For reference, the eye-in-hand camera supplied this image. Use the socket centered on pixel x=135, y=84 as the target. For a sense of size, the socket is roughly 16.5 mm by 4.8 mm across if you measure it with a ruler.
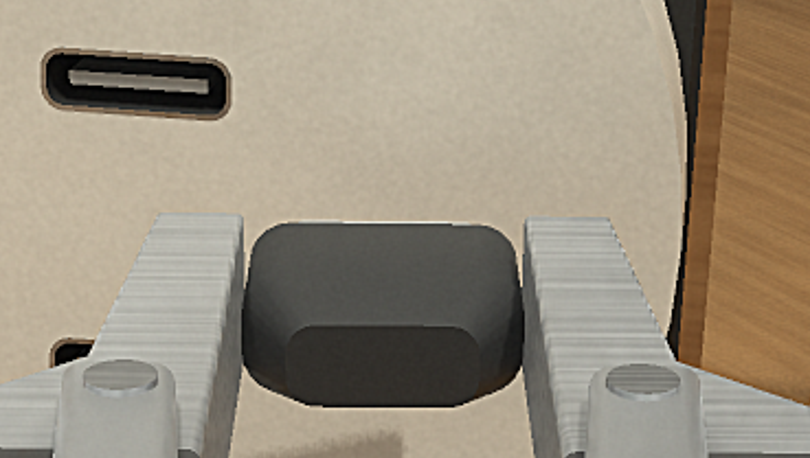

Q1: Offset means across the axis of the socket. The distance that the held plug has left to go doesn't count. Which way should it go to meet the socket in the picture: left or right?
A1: Left

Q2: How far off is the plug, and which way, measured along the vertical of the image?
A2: 9.7 mm toward the bottom

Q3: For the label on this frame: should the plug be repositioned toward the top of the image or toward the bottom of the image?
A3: Top

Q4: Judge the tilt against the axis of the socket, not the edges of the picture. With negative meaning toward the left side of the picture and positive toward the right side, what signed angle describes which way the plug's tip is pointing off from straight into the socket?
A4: -9°

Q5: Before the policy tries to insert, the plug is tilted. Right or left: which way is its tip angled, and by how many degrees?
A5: Left, 9 degrees
